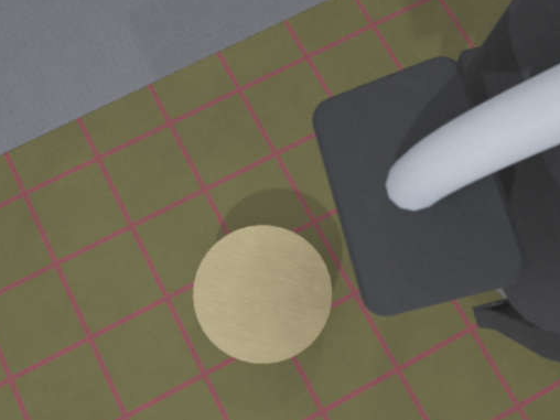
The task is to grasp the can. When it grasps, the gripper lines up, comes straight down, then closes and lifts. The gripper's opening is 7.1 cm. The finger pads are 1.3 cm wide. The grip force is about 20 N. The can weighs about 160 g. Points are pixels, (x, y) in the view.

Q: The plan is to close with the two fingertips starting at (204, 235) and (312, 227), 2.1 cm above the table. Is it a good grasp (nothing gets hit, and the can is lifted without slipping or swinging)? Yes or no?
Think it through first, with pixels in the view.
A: Way in: clear.
The fingers overlap it by 1.4 cm from their tips.
They meet a corner or a slope.
That's too steep for friction to hold.
Answer: No
